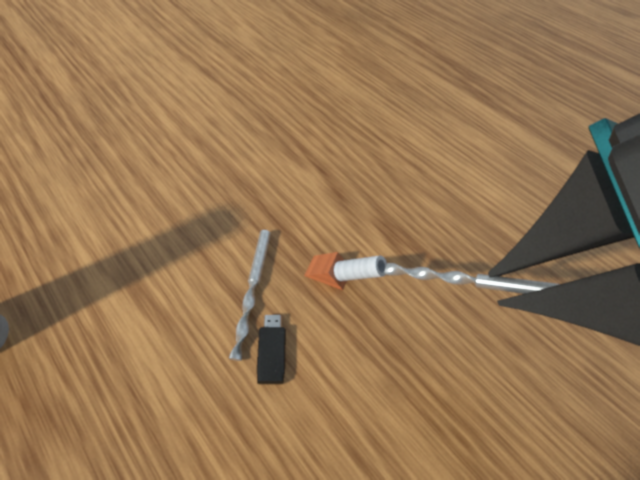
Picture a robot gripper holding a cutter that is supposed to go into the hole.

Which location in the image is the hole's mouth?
(381, 266)
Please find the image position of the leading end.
(386, 268)
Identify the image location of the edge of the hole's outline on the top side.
(380, 259)
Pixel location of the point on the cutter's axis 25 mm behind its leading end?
(439, 275)
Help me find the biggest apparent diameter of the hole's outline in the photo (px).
13 px
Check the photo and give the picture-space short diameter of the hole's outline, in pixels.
7 px
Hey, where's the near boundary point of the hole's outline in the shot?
(377, 266)
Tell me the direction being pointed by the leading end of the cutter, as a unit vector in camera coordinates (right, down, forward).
[-0.86, -0.10, 0.50]
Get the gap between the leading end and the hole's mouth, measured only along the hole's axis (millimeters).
2.5 mm
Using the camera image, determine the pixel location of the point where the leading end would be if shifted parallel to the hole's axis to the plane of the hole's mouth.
(382, 269)
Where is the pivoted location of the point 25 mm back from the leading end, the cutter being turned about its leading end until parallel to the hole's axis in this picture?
(435, 262)
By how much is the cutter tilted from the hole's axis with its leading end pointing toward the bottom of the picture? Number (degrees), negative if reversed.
-13.6
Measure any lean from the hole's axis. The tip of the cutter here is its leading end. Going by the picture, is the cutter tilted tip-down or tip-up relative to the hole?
tip-up
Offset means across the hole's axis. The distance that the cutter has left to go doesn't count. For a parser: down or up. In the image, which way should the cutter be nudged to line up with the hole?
up
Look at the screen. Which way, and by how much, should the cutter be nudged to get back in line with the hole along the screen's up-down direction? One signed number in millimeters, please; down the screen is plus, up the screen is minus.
-1.4 mm
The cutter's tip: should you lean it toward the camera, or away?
away
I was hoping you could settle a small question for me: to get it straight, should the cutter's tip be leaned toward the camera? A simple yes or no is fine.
No
